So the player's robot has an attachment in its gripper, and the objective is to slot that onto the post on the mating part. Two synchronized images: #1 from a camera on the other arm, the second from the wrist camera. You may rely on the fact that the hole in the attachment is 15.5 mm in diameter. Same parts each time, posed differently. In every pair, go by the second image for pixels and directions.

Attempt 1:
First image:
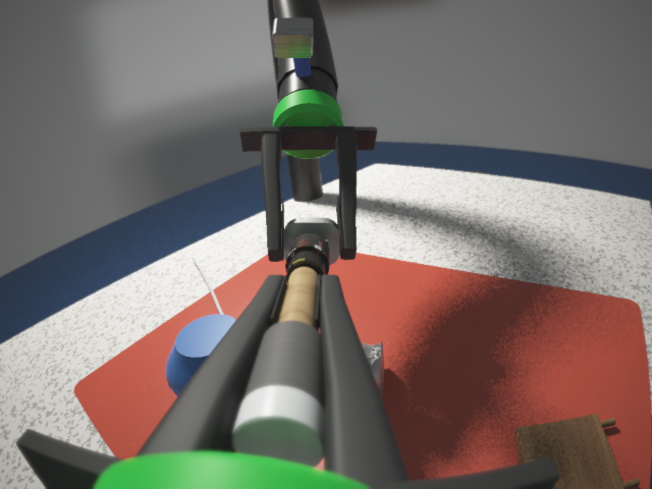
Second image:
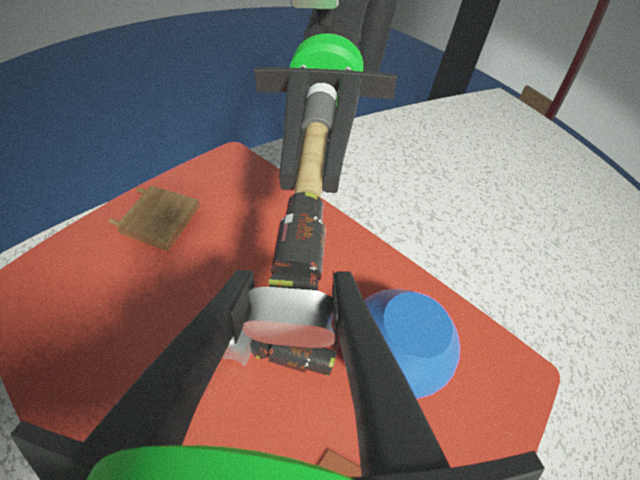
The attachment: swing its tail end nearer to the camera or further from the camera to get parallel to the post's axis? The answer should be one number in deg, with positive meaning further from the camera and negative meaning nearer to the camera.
0
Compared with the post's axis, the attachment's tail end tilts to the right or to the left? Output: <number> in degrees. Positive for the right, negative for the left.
0

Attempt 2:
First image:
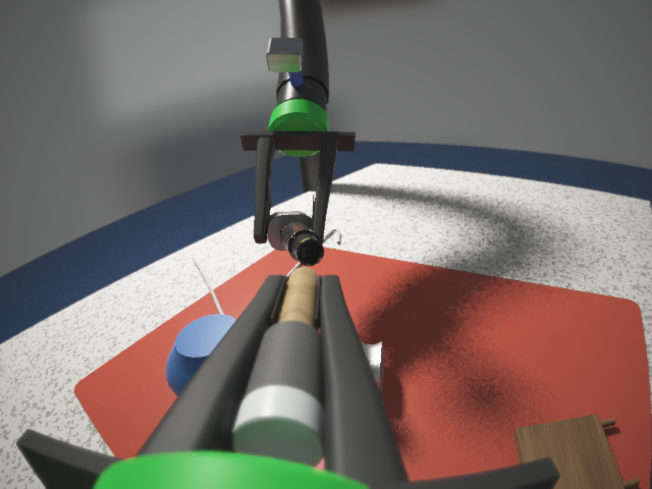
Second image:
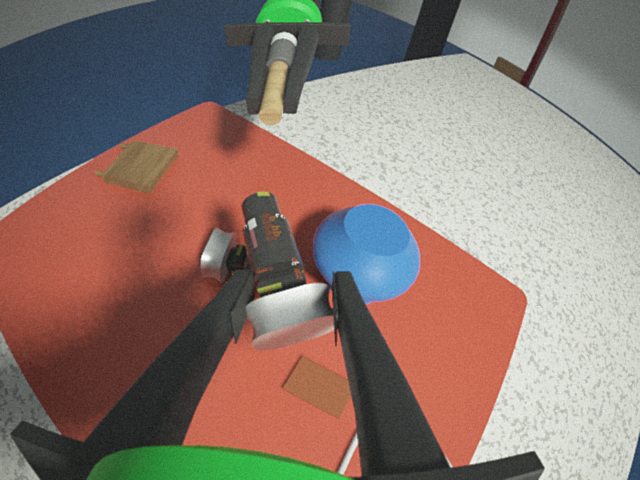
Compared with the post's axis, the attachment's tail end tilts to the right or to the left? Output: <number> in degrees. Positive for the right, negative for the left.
+18

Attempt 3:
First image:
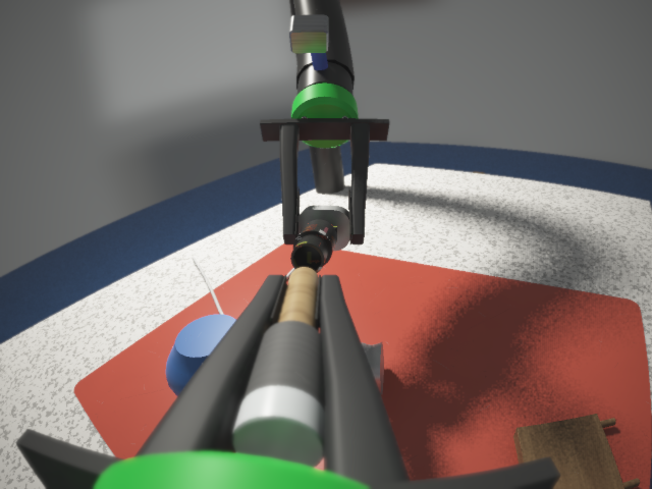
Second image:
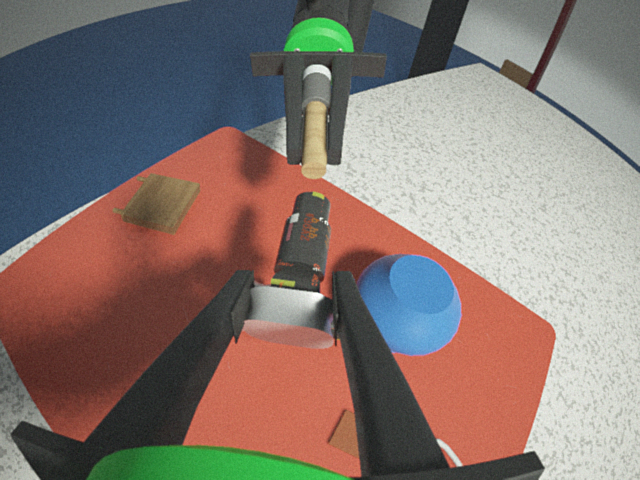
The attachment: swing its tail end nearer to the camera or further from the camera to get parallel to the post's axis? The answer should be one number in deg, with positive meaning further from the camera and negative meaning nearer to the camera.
+2
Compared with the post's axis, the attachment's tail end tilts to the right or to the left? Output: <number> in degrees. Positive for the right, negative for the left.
-8

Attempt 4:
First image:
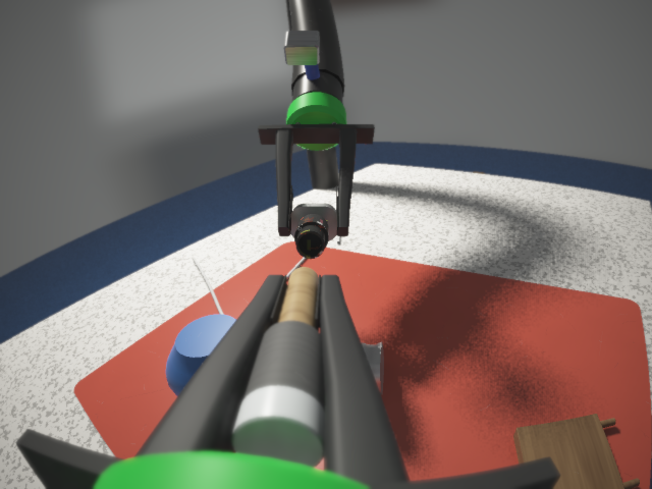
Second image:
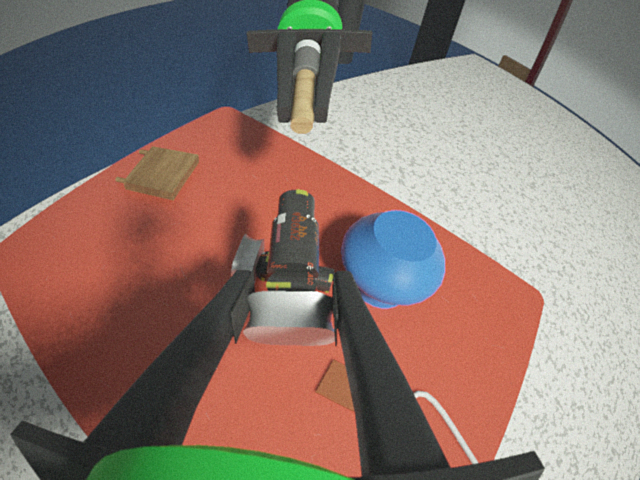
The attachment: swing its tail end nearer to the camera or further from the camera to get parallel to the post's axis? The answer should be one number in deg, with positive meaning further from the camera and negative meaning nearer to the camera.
0
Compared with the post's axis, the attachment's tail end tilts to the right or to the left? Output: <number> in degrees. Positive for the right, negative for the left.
0

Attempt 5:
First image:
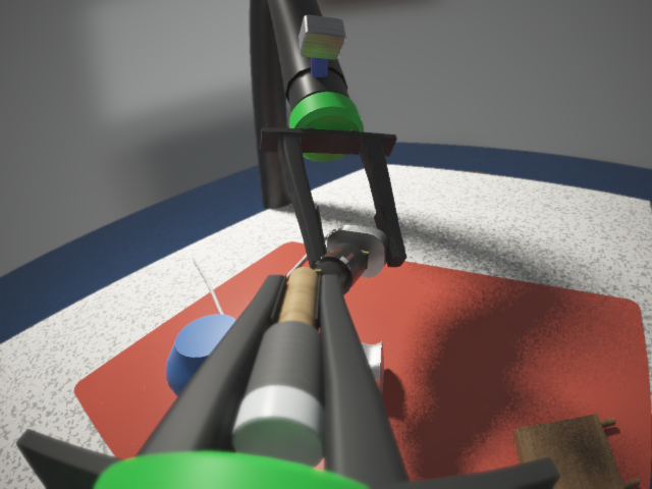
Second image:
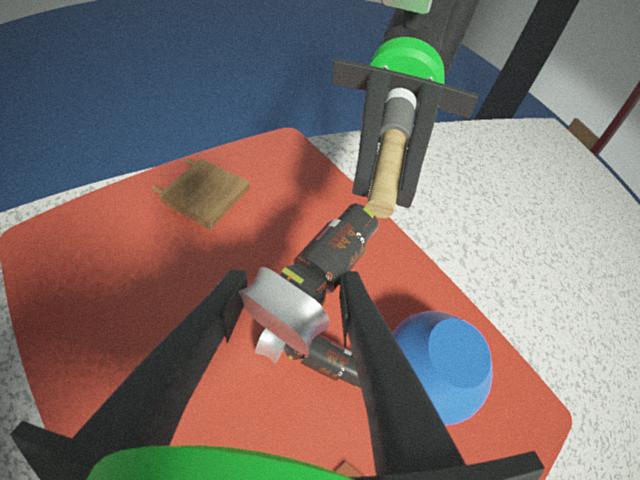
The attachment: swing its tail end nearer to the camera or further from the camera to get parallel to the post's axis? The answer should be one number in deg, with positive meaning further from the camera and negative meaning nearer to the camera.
+1
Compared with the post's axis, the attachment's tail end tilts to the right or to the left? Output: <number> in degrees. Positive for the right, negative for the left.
-21
